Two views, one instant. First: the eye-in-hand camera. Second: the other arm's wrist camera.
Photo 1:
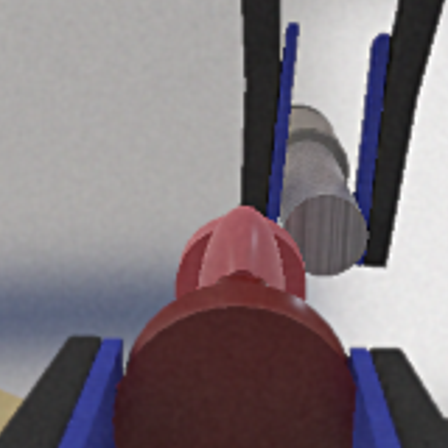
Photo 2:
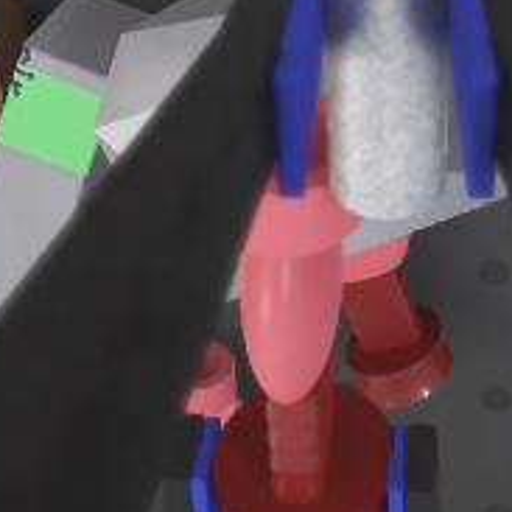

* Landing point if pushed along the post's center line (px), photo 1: [241, 274]
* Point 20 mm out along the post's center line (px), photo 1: [334, 266]
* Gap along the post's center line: 0.2 mm
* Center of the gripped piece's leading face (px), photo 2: [285, 140]

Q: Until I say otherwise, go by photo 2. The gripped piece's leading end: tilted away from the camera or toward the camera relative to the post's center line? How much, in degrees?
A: 0°

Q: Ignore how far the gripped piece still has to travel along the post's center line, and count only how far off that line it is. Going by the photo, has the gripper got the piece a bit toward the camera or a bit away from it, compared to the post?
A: A bit away from the camera, 8.3 mm.

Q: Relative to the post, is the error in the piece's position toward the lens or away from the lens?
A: Away from the lens
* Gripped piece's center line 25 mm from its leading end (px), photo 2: [294, 293]
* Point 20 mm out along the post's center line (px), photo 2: [390, 307]
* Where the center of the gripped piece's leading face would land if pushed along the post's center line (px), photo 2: [285, 139]
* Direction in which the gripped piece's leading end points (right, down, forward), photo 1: [0.00, -0.28, 0.96]
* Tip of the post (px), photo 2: [388, 179]
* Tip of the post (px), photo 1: [325, 236]
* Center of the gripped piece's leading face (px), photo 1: [241, 274]

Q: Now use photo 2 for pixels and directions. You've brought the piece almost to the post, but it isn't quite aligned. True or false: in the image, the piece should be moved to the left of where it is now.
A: False
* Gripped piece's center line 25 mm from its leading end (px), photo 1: [240, 318]

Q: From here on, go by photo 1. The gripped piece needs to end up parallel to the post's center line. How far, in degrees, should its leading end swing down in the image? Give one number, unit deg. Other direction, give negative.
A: 0
